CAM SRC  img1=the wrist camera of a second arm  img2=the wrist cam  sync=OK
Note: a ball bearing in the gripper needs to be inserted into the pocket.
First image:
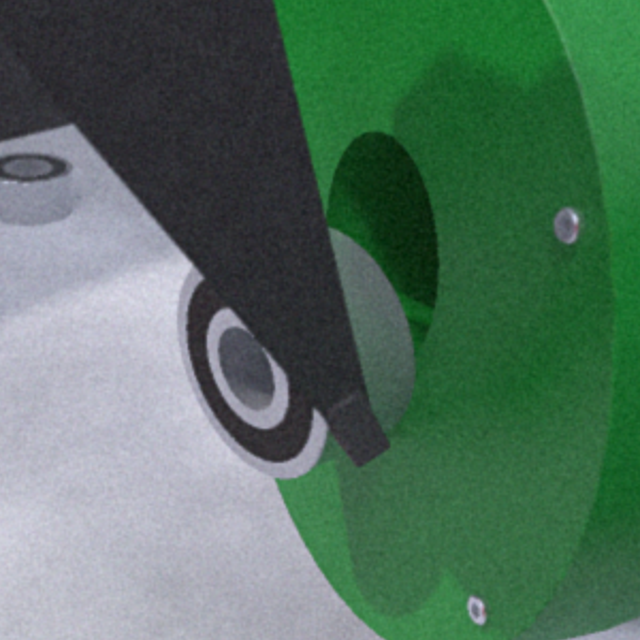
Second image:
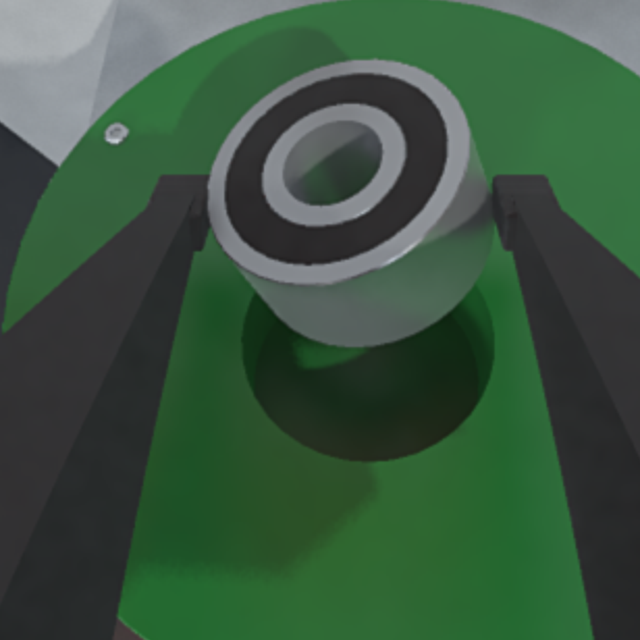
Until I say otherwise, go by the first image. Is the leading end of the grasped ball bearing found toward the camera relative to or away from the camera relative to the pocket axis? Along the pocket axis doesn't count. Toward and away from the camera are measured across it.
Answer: Away
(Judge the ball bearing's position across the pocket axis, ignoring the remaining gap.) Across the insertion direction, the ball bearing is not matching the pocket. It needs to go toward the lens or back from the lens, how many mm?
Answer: Toward the lens, 9.5 mm.
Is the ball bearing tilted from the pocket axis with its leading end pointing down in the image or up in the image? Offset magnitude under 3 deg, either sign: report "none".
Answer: Up
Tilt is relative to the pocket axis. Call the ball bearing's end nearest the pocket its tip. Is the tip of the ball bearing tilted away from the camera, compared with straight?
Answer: Yes
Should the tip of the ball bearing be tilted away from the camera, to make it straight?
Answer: No
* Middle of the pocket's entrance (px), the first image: (376, 250)
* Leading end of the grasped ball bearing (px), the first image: (330, 332)
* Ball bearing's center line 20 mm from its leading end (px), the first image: (256, 364)
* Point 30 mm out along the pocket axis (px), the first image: (236, 265)
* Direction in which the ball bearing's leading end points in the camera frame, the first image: [0.81, -0.32, 0.49]
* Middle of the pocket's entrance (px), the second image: (368, 338)
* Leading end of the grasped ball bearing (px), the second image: (372, 233)
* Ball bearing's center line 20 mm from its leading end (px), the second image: (337, 171)
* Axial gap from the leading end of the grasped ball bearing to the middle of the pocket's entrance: 7.6 mm
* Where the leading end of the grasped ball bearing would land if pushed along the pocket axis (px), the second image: (371, 252)
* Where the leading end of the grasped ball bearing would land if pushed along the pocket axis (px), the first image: (363, 328)
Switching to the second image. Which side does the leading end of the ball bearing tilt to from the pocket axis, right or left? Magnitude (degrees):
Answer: Right, 18 deg
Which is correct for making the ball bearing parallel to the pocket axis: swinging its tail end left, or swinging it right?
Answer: Right
